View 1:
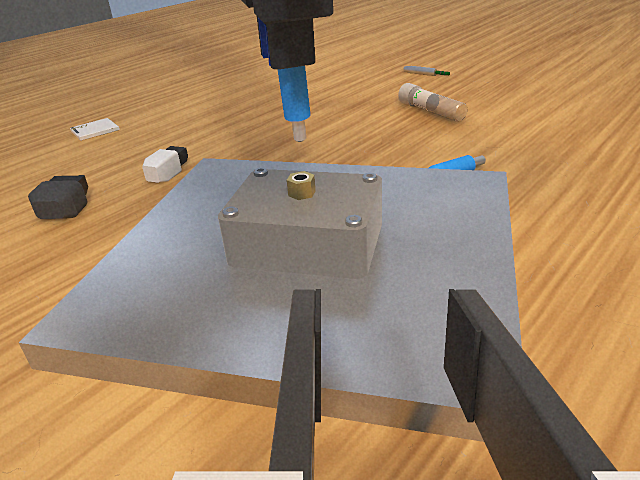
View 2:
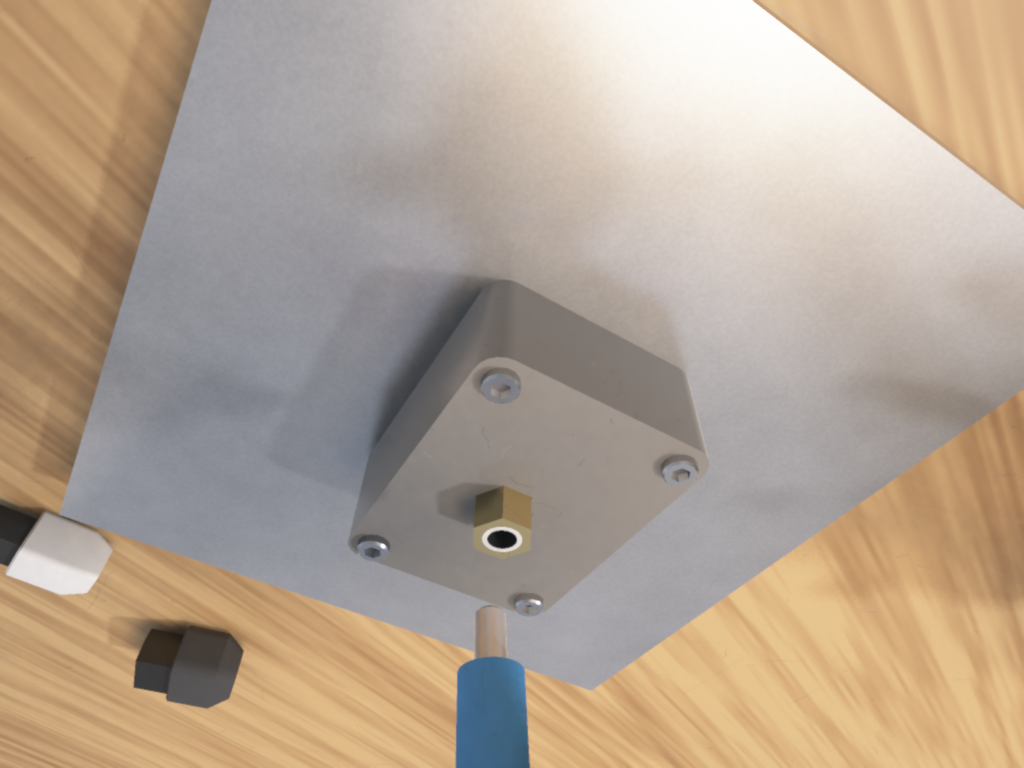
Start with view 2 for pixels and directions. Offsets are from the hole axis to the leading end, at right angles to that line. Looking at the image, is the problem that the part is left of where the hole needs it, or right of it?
It's left of it.

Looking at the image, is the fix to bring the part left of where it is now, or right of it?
The fix is to bring it right.

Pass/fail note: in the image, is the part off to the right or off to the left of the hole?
Off to the left

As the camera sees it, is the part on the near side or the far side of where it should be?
the near side

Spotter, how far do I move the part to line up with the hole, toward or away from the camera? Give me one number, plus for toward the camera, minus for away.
-2 mm

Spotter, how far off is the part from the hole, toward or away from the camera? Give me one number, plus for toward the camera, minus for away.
+2 mm

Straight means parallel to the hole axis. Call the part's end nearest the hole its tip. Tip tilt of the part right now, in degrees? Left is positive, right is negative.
+4°

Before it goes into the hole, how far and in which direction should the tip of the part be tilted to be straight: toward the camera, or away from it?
3° away from the camera

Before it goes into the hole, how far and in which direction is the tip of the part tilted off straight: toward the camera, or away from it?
3° toward the camera
